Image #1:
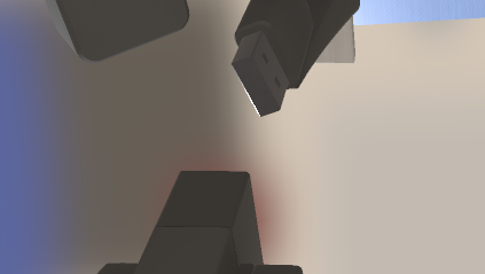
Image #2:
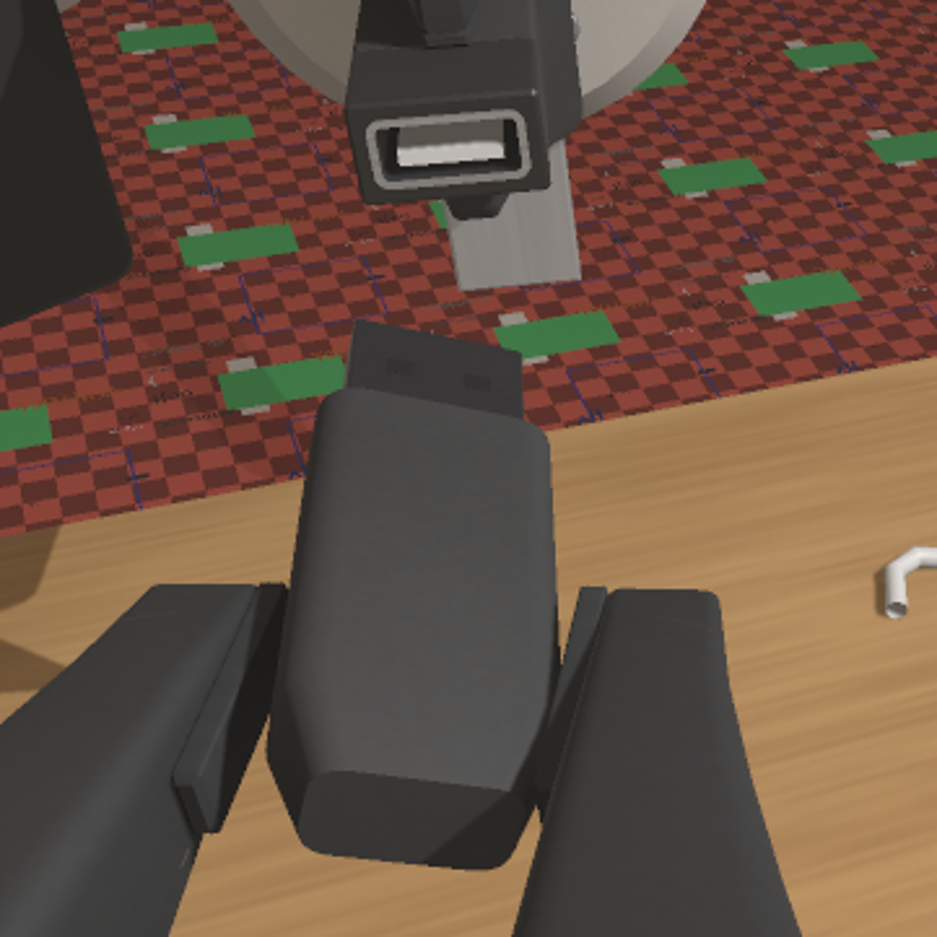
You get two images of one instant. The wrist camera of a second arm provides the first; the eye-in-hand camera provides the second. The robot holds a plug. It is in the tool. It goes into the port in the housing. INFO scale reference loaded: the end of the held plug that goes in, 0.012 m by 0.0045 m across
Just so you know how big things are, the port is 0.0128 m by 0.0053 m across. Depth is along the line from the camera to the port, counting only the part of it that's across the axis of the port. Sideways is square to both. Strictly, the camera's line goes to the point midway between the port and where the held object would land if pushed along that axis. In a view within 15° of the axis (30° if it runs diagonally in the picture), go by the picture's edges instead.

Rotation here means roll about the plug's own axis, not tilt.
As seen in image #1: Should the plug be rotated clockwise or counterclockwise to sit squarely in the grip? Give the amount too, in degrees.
Clockwise, 20 deg

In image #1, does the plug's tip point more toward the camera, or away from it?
Toward

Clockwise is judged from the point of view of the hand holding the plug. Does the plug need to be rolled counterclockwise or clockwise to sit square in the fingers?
Counterclockwise
